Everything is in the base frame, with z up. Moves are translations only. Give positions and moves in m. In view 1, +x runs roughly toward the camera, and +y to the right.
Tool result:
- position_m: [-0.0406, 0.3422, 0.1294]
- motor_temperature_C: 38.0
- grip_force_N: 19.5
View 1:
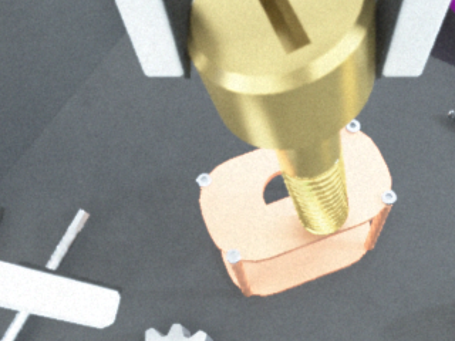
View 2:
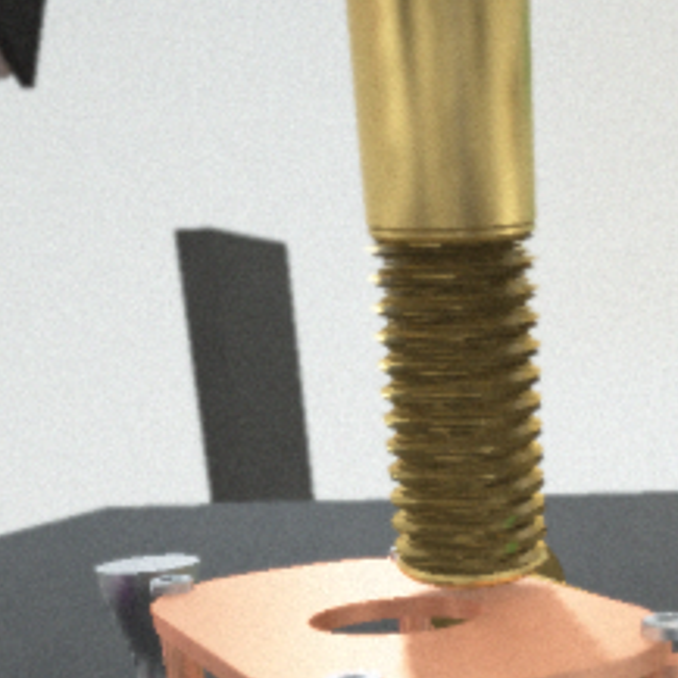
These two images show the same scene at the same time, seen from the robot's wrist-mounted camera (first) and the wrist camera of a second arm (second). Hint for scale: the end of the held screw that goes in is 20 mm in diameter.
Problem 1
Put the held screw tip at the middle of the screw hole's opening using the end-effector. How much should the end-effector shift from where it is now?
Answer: [-0.0095, -0.0144, -0.0029]
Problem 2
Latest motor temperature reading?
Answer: 38.0 C
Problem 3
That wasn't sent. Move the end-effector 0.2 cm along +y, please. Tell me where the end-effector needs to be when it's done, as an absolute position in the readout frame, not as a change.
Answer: [-0.0406, 0.3442, 0.1294]
